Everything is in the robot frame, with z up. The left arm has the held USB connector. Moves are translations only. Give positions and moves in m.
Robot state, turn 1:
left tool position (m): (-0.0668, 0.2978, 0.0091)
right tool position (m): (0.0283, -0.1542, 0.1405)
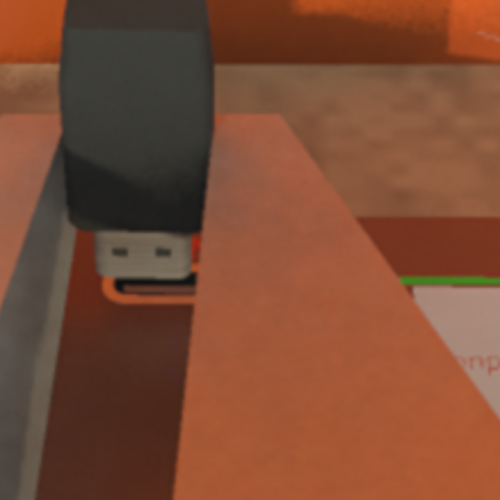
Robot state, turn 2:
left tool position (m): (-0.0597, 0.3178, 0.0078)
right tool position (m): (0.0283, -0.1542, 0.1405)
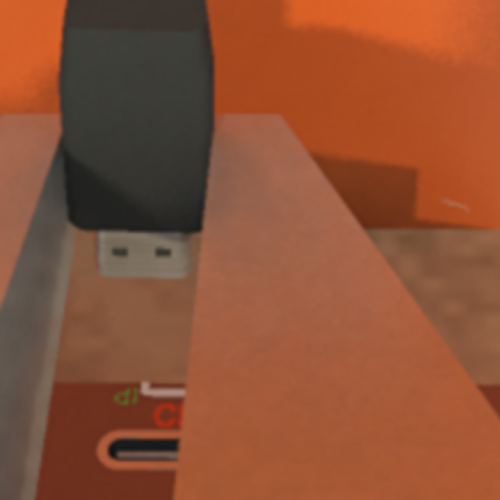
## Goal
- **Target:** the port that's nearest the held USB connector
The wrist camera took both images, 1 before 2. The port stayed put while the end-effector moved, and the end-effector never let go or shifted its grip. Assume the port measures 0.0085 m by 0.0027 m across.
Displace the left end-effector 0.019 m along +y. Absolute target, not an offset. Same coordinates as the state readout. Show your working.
Now at (-0.0597, 0.3178, 0.0078)
Move by (0.0000, 0.0190, 0.0000)
x: -0.0597 + 0.0000 = -0.0597
y: 0.3178 + 0.0190 = 0.3368
z: 0.0078 + 0.0000 = 0.0078
Final answer: (-0.0597, 0.3368, 0.0078)
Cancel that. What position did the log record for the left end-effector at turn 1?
(-0.0668, 0.2978, 0.0091)
